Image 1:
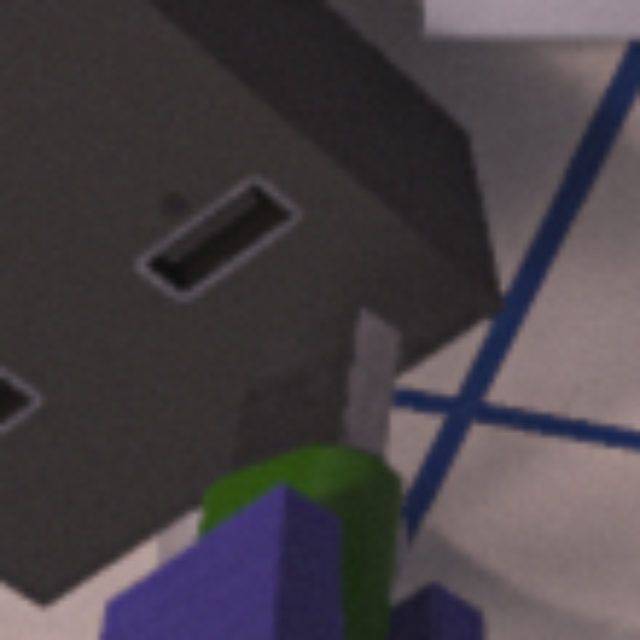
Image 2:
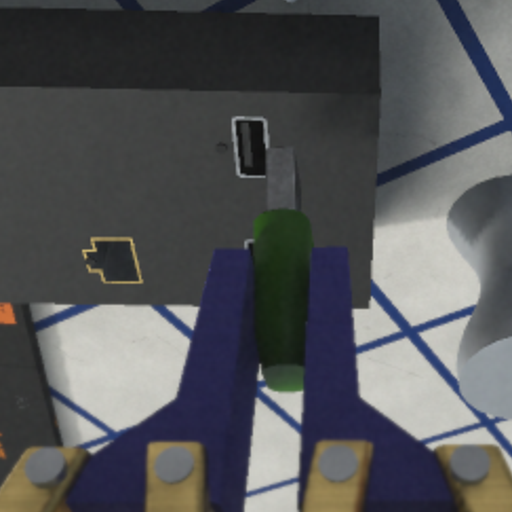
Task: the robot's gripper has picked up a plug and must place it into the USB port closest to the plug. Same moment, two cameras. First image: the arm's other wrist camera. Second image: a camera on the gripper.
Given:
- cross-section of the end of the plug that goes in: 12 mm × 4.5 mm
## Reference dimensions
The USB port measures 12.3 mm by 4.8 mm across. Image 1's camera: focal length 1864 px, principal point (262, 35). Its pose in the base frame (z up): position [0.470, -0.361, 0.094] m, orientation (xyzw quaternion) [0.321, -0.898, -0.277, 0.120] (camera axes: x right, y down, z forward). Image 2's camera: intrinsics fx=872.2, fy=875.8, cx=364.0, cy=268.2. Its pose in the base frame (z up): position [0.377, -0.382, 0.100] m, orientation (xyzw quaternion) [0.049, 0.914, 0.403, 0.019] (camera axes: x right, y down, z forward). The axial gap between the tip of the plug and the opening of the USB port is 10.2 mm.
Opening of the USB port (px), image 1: (218, 240)
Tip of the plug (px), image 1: (325, 341)
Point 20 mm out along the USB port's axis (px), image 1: (223, 427)
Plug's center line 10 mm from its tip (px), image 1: (307, 460)
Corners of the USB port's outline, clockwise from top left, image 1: (141, 264), (254, 181), (295, 215), (183, 295)
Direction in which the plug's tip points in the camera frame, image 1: [0.15, -0.75, 0.64]
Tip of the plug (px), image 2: (283, 166)
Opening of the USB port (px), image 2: (251, 148)
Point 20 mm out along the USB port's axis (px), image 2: (241, 229)
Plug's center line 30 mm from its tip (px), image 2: (286, 341)
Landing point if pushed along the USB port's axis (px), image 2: (287, 126)
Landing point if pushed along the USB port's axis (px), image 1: (316, 250)
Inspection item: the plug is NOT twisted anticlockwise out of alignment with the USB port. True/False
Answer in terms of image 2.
False
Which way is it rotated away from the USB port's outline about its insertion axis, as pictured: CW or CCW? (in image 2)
CCW
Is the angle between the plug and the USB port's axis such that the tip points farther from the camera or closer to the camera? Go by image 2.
Closer
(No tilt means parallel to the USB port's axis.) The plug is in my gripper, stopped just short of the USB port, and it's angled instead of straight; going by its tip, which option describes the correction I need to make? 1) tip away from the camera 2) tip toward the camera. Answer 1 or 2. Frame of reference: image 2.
1
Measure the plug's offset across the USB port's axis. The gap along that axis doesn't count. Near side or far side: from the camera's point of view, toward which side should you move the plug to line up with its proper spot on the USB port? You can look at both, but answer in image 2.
Far side
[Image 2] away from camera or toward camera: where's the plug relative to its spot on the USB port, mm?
toward camera, 5.7 mm
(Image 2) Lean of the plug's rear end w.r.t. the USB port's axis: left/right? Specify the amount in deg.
Right, 6 degrees
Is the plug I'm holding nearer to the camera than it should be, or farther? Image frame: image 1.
It's farther than it should be.
